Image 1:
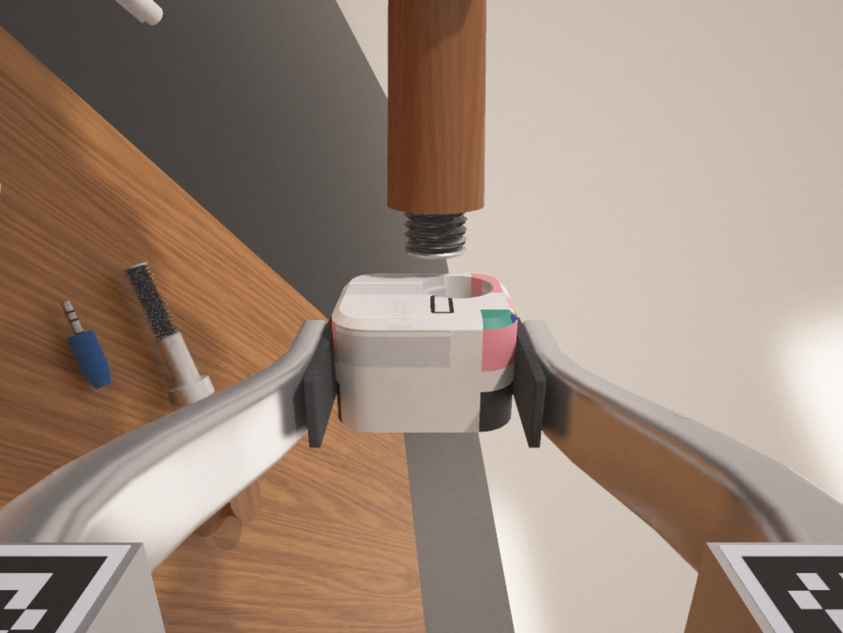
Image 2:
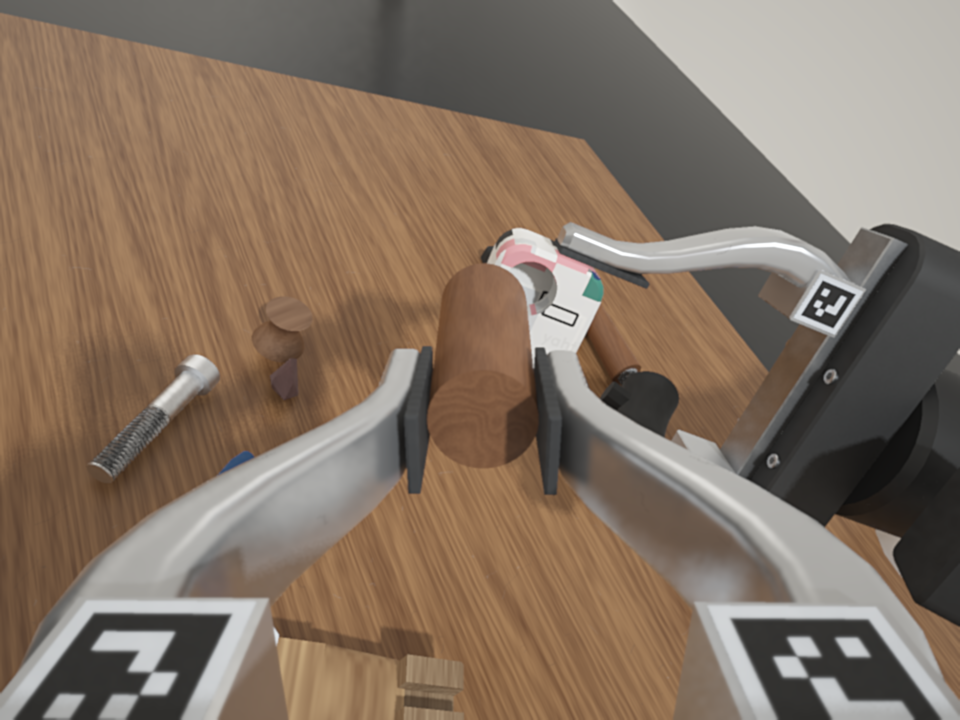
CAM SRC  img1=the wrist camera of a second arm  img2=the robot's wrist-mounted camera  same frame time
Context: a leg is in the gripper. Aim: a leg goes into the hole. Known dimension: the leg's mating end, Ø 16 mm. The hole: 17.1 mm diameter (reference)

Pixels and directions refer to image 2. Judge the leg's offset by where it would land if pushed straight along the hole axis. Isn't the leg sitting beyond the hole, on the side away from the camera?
No
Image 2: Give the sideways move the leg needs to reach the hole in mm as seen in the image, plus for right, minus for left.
+13.5 mm
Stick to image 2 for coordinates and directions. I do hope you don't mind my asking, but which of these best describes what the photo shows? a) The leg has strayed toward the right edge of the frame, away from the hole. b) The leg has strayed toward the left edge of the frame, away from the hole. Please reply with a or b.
b
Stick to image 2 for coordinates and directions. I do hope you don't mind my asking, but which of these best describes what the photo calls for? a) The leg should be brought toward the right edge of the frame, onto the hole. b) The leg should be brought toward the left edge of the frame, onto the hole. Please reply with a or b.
a
